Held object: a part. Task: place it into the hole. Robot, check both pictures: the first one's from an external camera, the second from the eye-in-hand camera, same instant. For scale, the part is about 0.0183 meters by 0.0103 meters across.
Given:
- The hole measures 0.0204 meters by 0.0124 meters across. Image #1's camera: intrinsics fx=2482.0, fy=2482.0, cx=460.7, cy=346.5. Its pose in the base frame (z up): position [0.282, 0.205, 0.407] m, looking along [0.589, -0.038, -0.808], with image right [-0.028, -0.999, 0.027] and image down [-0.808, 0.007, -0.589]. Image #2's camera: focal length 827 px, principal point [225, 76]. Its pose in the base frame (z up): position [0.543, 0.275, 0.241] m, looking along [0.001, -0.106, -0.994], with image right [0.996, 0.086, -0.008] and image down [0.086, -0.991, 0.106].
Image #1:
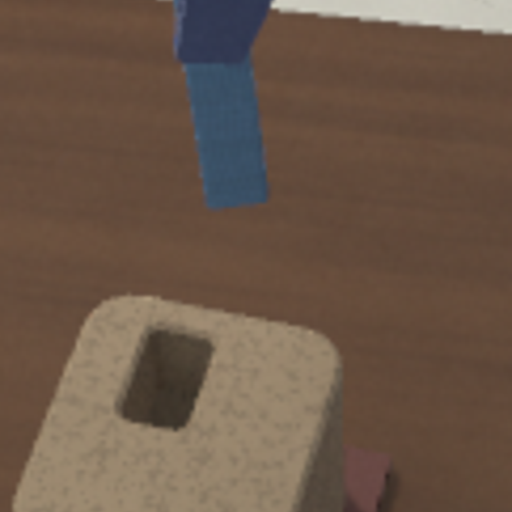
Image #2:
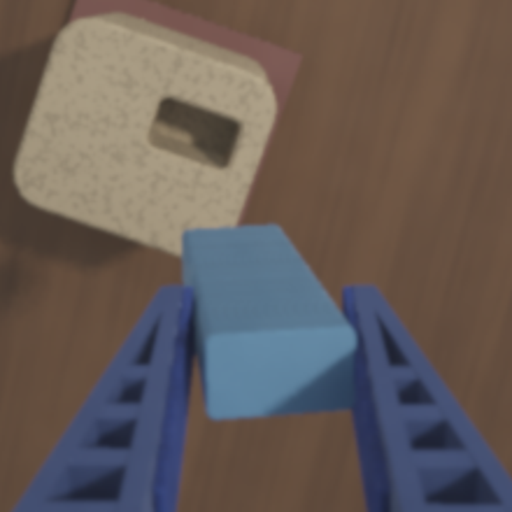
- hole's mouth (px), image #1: [167, 376]
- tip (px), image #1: [234, 169]
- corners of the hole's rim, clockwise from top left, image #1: [151, 324], [217, 337], [184, 429], [116, 415]
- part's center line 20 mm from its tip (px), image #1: [221, 77]
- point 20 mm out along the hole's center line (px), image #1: [159, 308]
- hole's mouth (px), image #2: [193, 134]
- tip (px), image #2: [231, 254]
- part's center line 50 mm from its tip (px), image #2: [276, 362]
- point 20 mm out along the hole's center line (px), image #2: [189, 151]
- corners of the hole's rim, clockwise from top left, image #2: [161, 95], [243, 124], [225, 173], [143, 144]
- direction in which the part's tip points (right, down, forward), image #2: [-0.10, -0.05, 0.99]
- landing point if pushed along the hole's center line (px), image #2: [231, 194]
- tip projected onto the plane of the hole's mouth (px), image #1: [246, 329]

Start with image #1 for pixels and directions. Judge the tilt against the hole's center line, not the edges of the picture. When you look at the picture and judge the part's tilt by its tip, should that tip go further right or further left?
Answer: The tip should go further left.

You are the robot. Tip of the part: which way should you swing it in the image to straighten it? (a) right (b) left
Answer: b

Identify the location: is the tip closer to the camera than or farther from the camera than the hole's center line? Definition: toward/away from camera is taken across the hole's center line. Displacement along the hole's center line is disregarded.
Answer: farther

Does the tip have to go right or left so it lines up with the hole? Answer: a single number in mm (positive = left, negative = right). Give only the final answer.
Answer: 14.6

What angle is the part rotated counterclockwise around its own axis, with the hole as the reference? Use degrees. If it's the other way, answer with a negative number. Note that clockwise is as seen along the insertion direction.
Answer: 21

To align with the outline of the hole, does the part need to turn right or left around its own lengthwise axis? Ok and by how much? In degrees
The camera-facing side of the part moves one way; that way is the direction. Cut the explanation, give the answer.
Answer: left, 21 degrees

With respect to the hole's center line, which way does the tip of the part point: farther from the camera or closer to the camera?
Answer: closer

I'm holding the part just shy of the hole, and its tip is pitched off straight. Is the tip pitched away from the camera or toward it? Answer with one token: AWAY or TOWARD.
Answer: TOWARD

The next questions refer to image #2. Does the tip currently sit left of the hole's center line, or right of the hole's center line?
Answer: right

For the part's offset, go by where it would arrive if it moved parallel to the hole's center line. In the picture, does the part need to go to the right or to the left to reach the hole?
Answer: It needs to go to the left.

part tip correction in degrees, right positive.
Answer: 6

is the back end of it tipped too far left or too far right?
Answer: right
